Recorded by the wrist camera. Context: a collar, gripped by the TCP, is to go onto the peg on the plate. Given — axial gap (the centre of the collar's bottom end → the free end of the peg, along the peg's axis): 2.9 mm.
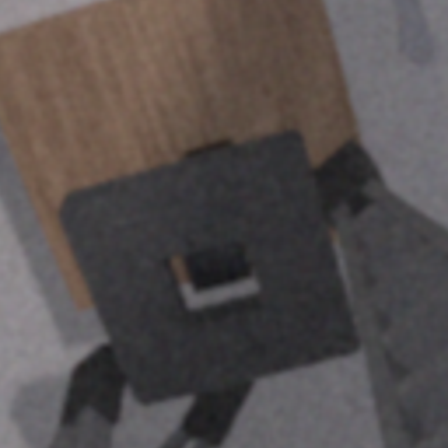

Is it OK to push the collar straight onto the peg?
Yes. It's lined up and straight, so push it straight on.
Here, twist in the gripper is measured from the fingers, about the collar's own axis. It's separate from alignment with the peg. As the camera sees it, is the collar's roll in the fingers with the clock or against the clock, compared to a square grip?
with the clock
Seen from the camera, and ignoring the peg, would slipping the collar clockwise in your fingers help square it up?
No
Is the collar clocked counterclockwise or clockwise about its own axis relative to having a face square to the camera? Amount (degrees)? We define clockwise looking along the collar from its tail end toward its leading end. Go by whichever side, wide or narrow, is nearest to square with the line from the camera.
17.0 deg counterclockwise
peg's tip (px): [214, 260]
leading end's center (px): [214, 267]
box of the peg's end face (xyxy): [175, 225, 253, 294]
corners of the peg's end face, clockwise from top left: [175, 242], [235, 225], [253, 278], [194, 294]
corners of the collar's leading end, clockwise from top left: [59, 193], [300, 124], [358, 333], [140, 388]
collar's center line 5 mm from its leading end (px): [214, 279]
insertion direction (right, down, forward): [0.00, -0.34, 0.94]
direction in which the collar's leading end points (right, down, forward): [0.00, -0.34, 0.94]
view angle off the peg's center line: 28.0 deg
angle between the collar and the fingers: 0.0 deg
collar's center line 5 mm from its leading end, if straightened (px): [214, 279]
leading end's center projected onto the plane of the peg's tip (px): [214, 260]
